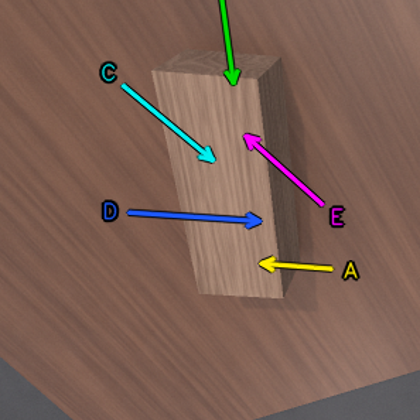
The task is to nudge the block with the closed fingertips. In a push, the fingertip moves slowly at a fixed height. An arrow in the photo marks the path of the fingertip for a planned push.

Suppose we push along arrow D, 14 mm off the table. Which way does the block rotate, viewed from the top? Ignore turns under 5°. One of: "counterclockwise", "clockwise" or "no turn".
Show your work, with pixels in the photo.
The push goes from [129, 212] to [259, 221].
In the photo, it goes mostly right.
The center of mass is at [237, 181].
The push's line passes below the center of mass.
Pushing right, below the center of mass, turns it counterclockwise.
Answer: counterclockwise
